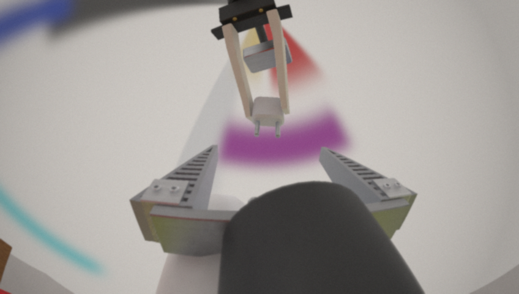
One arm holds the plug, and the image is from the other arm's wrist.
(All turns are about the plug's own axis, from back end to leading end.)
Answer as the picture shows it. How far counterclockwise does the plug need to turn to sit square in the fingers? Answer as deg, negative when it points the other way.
19
